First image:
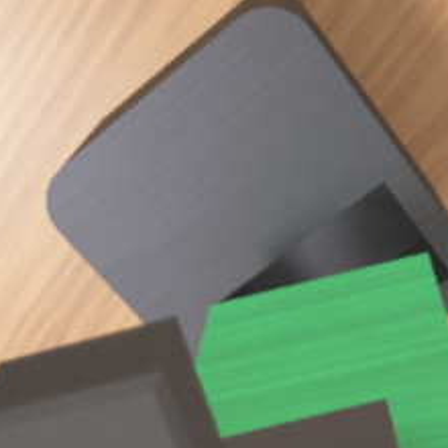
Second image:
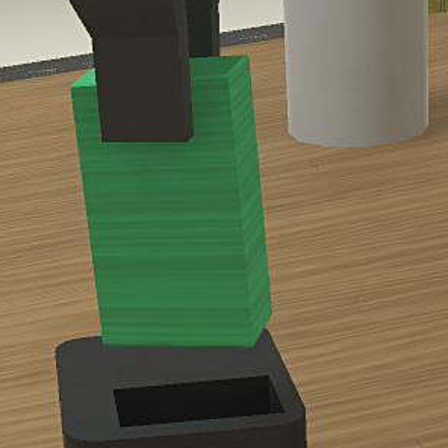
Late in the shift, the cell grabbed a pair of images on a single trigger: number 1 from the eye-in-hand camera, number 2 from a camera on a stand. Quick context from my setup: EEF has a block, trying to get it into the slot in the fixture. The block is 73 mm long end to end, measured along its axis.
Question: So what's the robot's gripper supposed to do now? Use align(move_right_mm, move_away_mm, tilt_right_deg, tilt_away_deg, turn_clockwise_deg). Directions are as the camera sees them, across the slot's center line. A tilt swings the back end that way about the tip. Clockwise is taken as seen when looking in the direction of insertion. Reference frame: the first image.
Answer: align(1.3, 0.5, 3, -1, -22)
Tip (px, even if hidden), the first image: (331, 331)
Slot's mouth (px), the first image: (332, 290)
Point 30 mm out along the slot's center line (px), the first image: (342, 355)
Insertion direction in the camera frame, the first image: [0.01, -0.45, 0.89]
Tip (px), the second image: (188, 331)
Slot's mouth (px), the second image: (196, 400)
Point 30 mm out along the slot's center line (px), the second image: (190, 299)
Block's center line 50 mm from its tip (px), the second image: (168, 154)
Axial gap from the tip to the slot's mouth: 20.4 mm
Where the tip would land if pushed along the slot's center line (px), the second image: (192, 399)
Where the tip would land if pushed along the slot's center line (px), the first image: (326, 289)

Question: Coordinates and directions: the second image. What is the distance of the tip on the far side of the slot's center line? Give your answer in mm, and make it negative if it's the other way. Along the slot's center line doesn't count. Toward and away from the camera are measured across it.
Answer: 1.0

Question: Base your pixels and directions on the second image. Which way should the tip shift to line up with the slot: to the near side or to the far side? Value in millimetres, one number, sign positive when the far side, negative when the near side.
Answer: -1.0
